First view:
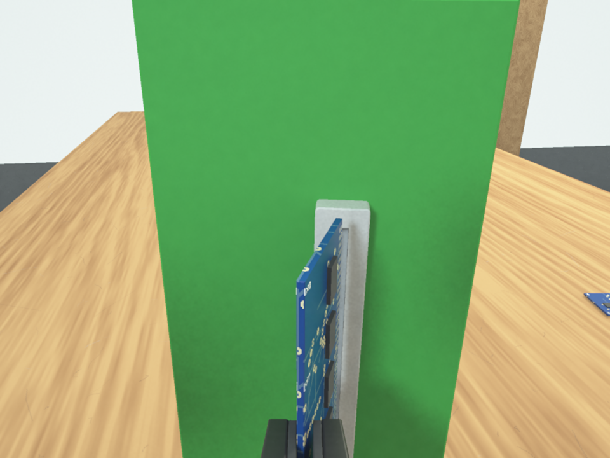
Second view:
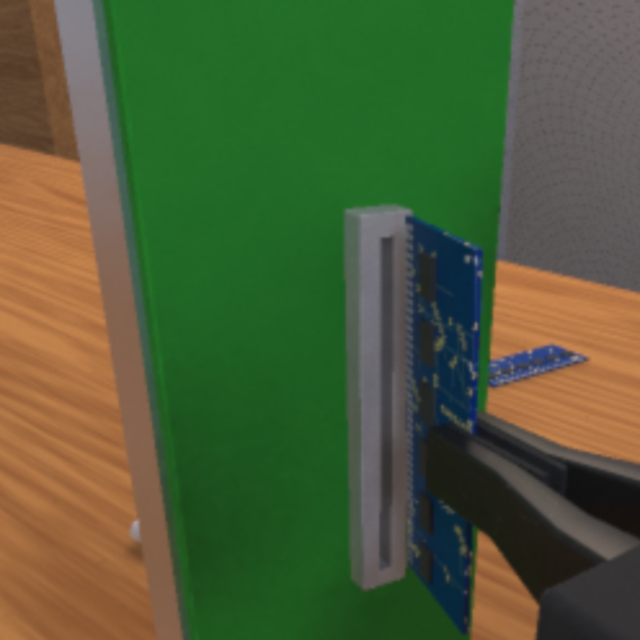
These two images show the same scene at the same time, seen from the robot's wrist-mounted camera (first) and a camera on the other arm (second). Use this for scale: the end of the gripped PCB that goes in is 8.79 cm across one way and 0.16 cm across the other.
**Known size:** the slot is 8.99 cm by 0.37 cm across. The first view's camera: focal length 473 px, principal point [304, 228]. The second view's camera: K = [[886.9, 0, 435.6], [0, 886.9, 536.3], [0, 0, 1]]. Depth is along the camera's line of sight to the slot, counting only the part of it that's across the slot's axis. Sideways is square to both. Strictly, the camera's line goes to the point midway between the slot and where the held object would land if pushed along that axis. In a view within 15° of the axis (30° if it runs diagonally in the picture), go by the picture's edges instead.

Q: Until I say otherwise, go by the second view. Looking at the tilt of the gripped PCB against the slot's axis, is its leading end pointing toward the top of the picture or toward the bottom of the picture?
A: up
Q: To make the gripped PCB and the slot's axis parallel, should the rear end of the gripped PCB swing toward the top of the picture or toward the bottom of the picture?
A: up
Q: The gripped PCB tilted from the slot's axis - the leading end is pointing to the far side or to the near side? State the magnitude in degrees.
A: 10° to the far side
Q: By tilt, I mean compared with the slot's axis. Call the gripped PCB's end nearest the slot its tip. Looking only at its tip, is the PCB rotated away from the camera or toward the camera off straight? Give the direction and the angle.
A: Away from the camera, 10°
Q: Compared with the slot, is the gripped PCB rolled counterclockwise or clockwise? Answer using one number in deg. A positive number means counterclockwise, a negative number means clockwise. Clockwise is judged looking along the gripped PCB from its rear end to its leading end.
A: +1
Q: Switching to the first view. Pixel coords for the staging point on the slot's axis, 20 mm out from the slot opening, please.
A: [334, 416]
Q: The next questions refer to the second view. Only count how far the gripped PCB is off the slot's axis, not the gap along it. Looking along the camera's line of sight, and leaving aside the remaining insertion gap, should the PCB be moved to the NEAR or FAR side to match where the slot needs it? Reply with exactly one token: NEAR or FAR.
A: FAR
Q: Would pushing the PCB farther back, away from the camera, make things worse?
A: No
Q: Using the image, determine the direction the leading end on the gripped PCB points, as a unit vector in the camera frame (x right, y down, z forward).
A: [-0.40, -0.47, 0.79]
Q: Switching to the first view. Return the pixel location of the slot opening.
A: [335, 366]
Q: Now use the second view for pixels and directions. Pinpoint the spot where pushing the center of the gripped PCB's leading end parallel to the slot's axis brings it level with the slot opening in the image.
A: [385, 392]
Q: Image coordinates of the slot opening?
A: [386, 420]
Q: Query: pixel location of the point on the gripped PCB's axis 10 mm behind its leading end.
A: [426, 422]
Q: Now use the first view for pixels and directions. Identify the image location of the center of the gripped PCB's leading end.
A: [334, 370]
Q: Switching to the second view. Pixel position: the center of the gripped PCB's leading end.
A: [409, 407]
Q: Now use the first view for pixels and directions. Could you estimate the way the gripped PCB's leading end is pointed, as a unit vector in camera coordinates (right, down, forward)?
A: [0.26, -0.34, 0.90]
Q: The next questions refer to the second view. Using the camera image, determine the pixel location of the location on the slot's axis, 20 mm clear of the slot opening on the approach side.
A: [431, 449]
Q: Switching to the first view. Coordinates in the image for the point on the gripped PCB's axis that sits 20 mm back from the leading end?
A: [317, 422]
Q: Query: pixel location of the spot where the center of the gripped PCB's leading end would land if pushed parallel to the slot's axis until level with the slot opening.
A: [335, 345]
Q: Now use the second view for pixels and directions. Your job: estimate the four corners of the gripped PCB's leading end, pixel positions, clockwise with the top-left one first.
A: [405, 226], [412, 225], [413, 555], [407, 556]
